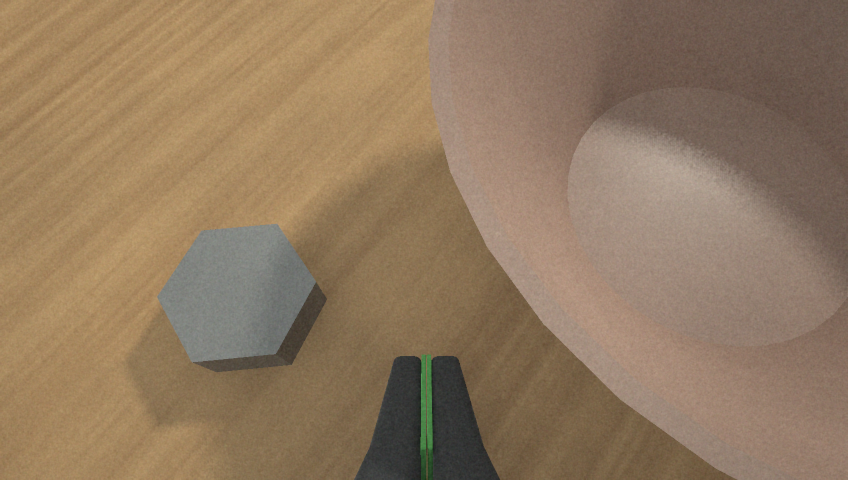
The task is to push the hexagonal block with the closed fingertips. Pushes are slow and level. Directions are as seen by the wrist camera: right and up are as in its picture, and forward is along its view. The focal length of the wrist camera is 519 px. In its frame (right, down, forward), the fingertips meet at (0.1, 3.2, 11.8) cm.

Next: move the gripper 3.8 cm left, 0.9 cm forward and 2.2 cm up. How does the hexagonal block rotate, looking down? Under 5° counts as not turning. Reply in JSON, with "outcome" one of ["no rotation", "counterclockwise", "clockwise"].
{"outcome": "counterclockwise"}

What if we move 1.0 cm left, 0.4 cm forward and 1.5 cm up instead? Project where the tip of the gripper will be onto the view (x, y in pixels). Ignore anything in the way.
(384, 312)

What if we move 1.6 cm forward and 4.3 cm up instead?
(426, 198)
